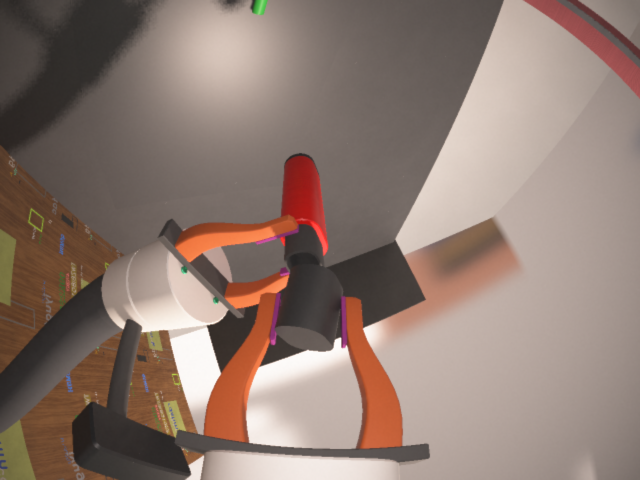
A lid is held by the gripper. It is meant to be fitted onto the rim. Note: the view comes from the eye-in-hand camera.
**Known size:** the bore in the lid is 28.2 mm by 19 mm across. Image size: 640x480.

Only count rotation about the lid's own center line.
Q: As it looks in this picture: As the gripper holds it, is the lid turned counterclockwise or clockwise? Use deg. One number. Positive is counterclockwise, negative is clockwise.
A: 22
